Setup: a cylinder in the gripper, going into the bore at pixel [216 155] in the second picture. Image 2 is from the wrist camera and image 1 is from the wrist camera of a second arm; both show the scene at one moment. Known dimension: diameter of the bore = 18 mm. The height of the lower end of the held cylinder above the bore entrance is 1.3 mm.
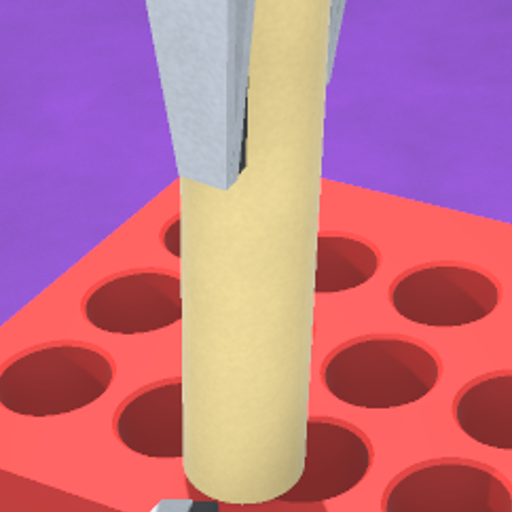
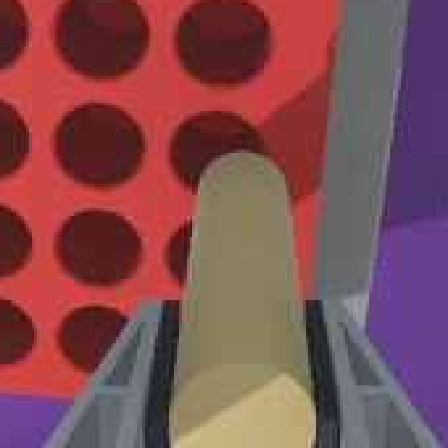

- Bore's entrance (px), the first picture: [308, 457]
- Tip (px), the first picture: [244, 459]
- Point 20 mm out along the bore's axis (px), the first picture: [298, 349]
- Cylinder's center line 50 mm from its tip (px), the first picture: [250, 178]
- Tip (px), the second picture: [242, 194]
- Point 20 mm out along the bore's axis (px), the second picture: [212, 201]
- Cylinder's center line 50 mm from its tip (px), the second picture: [242, 300]
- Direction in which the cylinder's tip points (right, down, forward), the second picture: [0.00, -0.28, 0.96]
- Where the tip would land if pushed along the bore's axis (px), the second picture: [242, 191]
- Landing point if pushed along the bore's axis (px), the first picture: [245, 466]

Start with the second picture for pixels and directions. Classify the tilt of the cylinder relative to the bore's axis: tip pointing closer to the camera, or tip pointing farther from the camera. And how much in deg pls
Farther, 7 degrees

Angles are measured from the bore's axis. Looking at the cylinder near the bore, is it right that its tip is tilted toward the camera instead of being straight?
No

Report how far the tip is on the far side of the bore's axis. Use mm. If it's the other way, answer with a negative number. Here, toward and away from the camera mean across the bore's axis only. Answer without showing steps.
7.4

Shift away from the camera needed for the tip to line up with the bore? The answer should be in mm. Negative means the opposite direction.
-7.4

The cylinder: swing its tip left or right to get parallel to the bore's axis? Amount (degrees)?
0 degrees

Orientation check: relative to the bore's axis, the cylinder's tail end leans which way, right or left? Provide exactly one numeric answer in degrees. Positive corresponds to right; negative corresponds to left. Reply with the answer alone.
0
